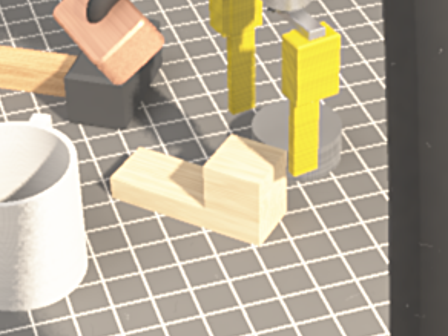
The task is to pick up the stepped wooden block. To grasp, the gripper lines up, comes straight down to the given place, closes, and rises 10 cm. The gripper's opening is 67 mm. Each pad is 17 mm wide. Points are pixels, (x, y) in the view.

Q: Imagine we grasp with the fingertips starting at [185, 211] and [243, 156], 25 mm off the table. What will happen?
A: It's held firmly, and lifts cleanly.
